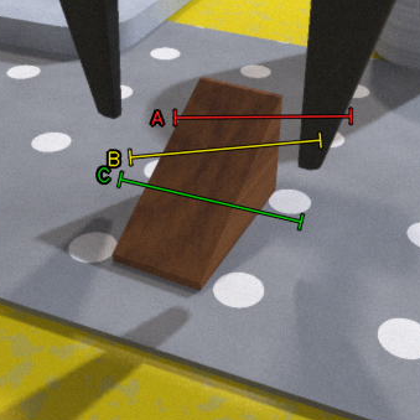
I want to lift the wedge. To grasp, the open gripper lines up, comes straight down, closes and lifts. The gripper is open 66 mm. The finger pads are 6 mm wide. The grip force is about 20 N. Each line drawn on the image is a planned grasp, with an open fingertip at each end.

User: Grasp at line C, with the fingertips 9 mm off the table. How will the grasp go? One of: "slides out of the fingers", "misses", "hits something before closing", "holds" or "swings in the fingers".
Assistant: holds
